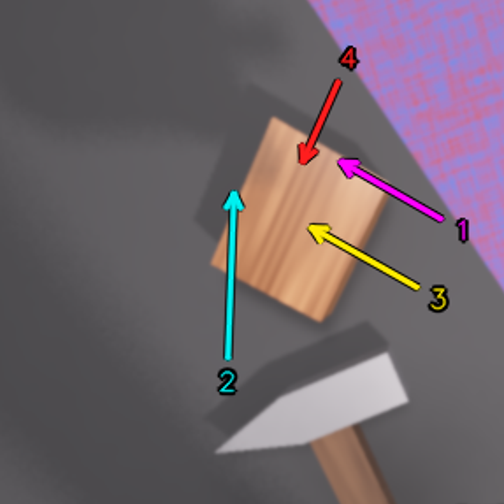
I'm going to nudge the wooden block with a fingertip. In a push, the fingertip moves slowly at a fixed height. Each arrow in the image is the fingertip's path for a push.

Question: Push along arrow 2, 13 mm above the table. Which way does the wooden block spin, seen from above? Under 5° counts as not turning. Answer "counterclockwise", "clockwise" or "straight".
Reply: clockwise

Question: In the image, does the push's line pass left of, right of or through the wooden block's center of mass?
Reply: Left of it

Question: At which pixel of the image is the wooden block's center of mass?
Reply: (305, 224)

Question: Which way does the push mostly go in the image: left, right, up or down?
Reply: up

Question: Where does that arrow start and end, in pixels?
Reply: From (227, 358) to (234, 193)
